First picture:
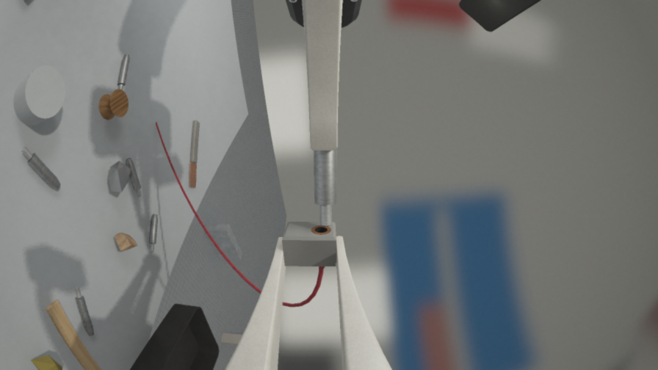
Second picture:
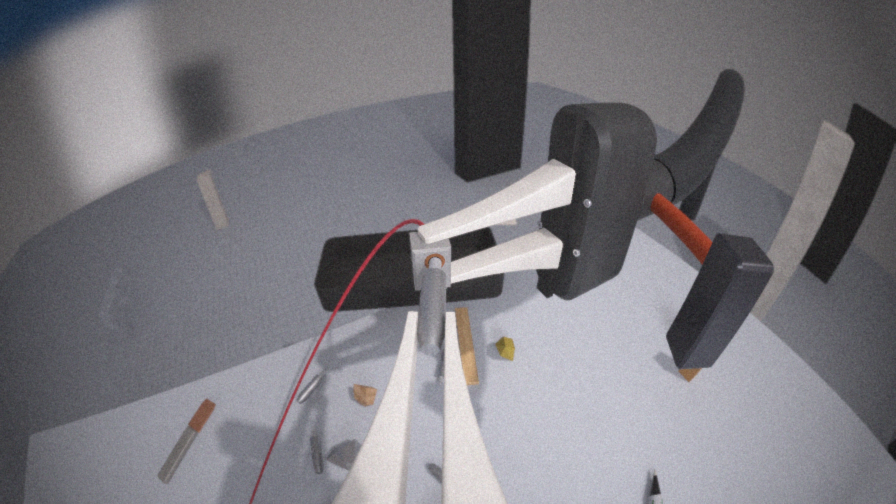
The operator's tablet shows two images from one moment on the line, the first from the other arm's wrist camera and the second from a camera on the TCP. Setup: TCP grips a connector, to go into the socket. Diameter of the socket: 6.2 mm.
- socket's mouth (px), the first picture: (321,229)
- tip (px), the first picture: (325,225)
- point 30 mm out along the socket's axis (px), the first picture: (320,168)
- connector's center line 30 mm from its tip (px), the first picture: (325,161)
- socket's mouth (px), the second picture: (434,261)
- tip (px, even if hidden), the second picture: (435,261)
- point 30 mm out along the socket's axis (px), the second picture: (444,308)
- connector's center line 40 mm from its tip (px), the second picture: (431,328)
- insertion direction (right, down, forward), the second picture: [-0.16, -0.58, 0.80]
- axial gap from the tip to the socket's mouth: 2.4 mm
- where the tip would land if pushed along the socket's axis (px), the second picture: (434,258)
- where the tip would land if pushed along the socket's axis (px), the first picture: (325,229)
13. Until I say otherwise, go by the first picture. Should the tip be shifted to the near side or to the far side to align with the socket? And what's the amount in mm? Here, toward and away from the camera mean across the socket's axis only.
far side, 0.1 mm
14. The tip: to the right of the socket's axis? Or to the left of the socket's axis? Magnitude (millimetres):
right, 2.2 mm
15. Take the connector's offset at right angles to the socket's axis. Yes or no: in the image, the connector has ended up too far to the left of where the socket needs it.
No
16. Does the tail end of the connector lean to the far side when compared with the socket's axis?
yes
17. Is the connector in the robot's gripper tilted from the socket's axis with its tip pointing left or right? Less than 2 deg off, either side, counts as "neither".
neither
